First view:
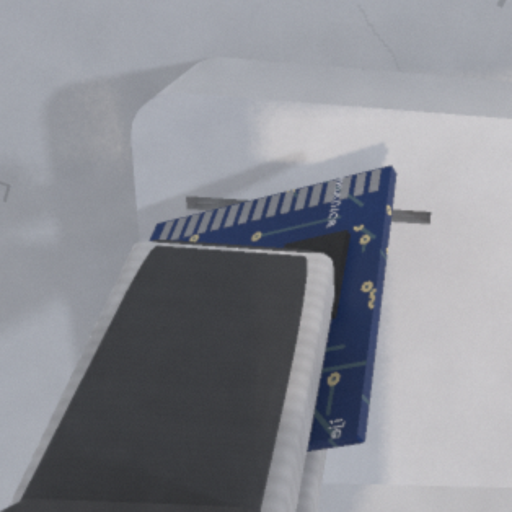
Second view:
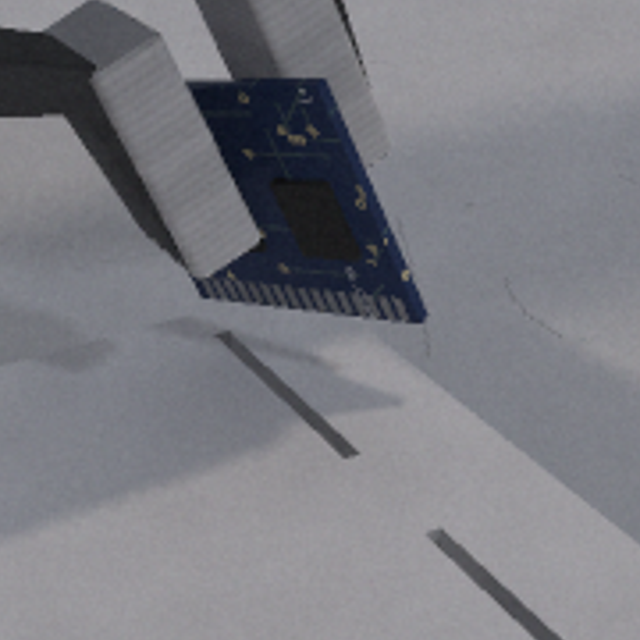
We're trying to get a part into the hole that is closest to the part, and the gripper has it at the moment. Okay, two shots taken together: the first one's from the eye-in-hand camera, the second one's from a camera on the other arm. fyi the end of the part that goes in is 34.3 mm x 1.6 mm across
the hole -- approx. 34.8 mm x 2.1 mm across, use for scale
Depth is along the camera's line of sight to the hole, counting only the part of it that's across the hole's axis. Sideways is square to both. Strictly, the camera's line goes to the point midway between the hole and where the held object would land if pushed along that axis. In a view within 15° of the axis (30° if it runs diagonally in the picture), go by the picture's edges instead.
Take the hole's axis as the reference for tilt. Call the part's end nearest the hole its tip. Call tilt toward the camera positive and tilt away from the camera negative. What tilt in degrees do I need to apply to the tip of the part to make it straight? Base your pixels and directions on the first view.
-21°
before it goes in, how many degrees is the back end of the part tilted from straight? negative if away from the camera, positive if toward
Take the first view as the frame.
-21°
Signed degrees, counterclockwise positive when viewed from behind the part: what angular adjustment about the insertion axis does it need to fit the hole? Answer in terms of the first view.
-26
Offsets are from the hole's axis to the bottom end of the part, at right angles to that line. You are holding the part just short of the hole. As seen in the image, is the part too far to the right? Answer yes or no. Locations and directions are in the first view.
No
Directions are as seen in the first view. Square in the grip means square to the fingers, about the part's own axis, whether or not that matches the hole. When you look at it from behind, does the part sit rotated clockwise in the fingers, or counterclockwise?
counterclockwise
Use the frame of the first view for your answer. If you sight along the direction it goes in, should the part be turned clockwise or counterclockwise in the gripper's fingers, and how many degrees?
Clockwise, 26 degrees
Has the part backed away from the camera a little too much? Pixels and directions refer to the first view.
No
